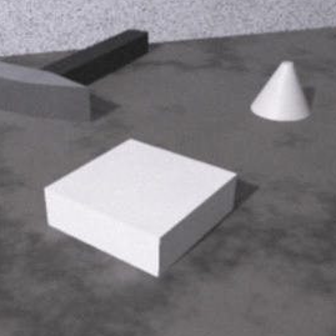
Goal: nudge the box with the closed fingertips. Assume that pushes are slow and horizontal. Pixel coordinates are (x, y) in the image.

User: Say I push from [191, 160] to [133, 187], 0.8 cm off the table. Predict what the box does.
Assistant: It slides, and turns counterclockwise by about 15° (seen from above).
